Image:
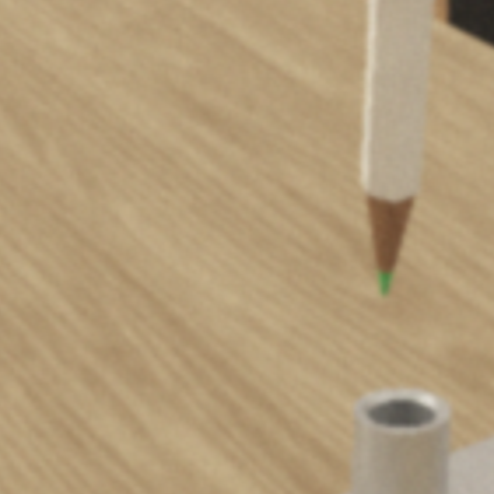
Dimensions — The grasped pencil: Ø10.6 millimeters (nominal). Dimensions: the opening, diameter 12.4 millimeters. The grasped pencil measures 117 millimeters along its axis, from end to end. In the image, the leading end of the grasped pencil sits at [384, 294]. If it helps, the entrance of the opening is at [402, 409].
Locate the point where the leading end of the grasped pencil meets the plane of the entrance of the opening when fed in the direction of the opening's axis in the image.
[382, 404]
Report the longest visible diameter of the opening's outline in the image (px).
68 px
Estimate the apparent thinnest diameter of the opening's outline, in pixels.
31 px
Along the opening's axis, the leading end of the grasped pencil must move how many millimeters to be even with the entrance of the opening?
22.2 mm
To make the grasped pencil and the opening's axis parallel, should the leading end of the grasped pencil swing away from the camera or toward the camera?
Toward
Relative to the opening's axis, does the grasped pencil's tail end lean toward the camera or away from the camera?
Toward
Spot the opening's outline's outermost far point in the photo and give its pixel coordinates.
[402, 394]
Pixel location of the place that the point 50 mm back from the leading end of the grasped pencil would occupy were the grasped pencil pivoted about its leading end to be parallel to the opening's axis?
[389, 23]
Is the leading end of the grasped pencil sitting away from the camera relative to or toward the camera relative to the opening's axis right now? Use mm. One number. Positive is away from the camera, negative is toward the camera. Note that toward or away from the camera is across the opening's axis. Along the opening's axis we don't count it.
2.1
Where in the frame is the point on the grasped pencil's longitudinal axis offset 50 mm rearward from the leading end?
[399, 48]
